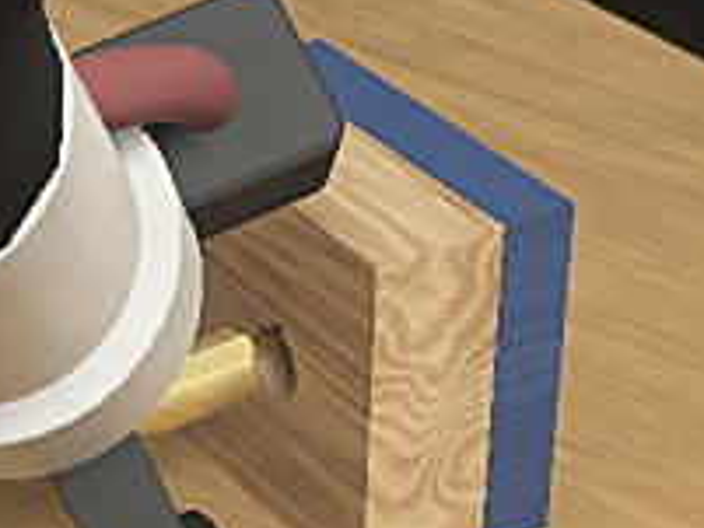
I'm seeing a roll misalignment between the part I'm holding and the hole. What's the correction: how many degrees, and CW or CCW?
36° CCW
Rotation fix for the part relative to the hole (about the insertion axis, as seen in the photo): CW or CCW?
CCW
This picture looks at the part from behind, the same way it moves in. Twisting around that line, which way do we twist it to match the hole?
Counterclockwise.
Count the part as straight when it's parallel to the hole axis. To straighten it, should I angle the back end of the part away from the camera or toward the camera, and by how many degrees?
Toward the camera, 5 degrees
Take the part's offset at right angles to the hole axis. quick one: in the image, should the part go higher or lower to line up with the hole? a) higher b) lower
b
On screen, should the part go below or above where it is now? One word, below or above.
below
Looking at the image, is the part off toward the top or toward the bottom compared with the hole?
It's off toward the top of the image.
